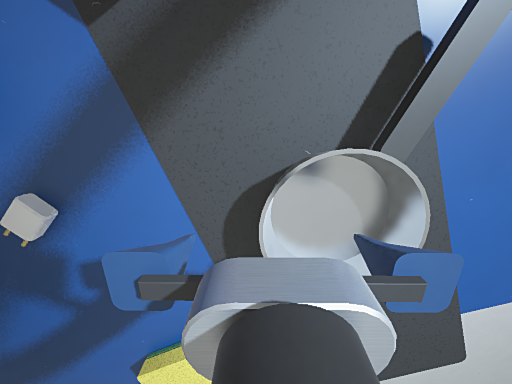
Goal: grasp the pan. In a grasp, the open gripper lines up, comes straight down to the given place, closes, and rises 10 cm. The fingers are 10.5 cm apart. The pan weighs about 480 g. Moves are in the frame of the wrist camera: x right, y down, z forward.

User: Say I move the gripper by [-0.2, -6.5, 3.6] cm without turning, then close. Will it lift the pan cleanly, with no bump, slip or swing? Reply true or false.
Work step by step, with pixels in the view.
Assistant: Open fingertips: [205, 148] and [332, 148]
Their height above the table: 2.7 cm
Way in: a finger hits the pan at [338, 152].
Answer: false

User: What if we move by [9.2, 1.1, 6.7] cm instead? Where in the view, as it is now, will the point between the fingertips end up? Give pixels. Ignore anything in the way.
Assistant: [365, 234]

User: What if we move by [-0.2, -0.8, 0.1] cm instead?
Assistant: [271, 224]
